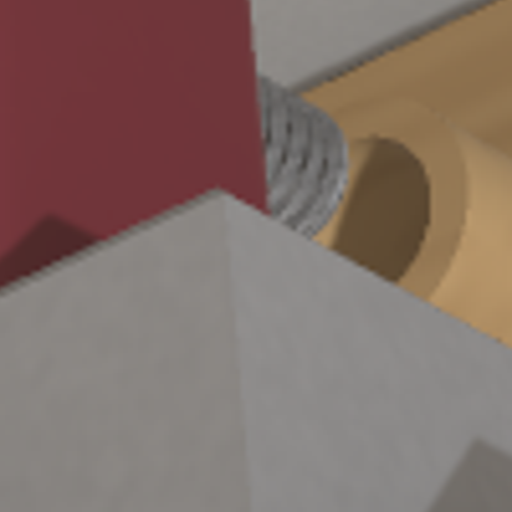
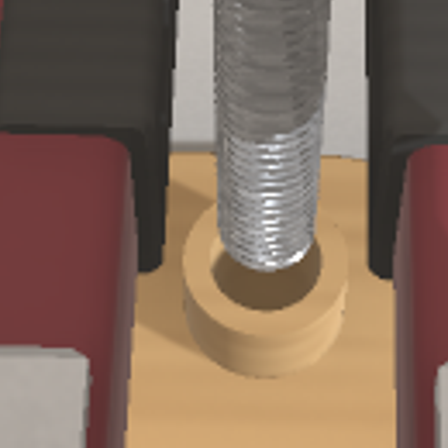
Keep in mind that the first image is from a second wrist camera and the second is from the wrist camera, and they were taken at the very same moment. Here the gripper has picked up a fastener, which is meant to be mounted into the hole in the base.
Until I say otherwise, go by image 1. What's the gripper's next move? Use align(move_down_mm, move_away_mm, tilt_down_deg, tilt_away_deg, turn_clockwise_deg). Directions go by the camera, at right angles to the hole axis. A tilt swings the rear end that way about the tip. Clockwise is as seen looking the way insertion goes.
align(0.1, -0.1, 0, 0, 0)
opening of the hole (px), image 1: (353, 224)
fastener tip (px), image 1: (288, 184)
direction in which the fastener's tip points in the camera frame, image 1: [0.74, 0.40, 0.54]
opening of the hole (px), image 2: (265, 260)
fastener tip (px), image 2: (266, 228)
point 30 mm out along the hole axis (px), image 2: (270, 58)
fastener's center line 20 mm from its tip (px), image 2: (269, 95)
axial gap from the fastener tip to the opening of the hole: 5.0 mm
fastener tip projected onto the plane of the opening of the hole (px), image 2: (265, 258)
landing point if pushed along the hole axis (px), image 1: (353, 220)
